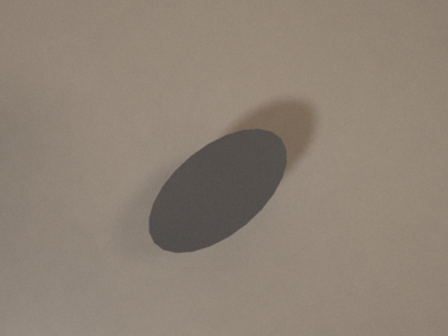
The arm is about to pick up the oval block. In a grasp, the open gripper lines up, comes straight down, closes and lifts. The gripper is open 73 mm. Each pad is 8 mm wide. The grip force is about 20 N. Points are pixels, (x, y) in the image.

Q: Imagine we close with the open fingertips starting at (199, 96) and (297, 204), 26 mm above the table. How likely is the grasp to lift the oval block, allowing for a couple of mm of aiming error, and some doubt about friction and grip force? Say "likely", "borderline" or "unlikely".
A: likely
